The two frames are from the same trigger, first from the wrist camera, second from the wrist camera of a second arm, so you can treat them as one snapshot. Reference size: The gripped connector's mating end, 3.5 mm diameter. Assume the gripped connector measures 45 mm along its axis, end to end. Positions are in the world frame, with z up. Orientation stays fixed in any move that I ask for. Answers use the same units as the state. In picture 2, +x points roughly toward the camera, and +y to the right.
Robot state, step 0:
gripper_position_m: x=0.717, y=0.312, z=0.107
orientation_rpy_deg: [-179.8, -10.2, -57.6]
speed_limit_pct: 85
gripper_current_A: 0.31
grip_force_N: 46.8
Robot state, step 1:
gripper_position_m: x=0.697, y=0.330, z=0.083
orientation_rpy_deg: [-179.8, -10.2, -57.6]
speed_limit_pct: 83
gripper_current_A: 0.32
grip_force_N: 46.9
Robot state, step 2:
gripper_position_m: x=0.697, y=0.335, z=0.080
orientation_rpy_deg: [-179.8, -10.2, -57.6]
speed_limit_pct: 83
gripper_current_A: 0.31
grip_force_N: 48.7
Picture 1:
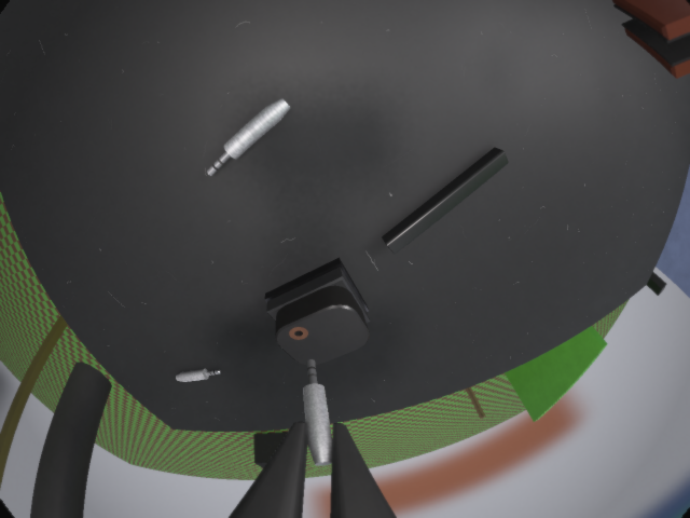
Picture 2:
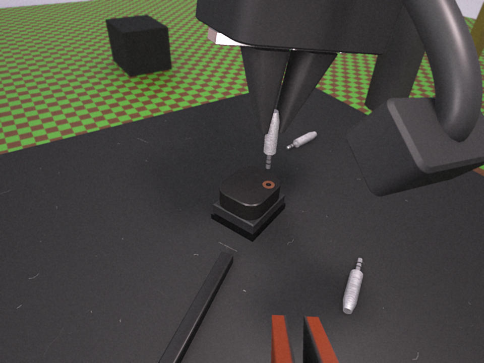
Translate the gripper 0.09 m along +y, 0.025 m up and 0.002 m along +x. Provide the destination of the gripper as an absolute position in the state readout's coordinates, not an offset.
x=0.699, y=0.425, z=0.105

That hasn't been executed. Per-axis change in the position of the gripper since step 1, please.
x=0.000, y=0.005, z=-0.003

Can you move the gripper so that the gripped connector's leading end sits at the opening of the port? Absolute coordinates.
x=0.692, y=0.337, z=0.061
